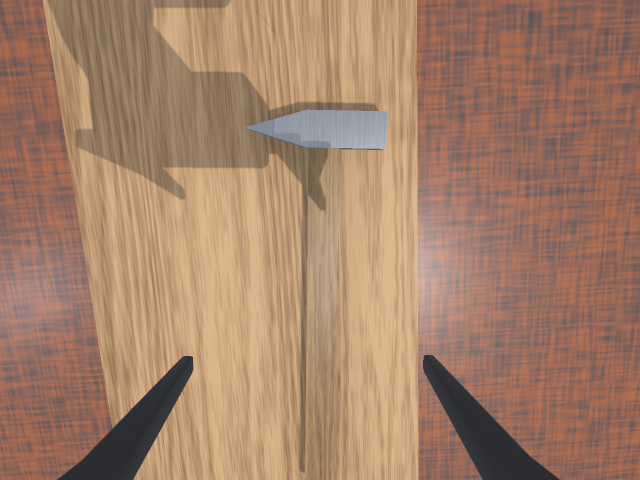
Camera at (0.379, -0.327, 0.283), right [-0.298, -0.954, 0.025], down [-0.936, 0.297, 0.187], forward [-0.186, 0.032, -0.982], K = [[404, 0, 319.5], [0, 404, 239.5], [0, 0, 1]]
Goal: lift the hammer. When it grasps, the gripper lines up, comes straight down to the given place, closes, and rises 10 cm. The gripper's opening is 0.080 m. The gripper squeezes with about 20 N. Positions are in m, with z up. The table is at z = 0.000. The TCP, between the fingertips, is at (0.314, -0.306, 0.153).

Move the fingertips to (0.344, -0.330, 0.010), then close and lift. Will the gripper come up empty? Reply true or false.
false

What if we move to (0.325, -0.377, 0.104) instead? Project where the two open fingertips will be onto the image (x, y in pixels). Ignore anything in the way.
(362, 244) and (536, 245)

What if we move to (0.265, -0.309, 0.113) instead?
(260, 412) and (431, 410)

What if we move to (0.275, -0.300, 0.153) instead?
(216, 462) and (434, 459)

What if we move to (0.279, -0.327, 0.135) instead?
(284, 404) and (481, 402)

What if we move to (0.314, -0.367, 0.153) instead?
(361, 312) and (591, 311)

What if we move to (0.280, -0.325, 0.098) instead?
(284, 358) and (446, 358)

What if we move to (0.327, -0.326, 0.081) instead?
(260, 262) and (415, 262)

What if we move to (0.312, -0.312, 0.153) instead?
(209, 362) and (439, 361)
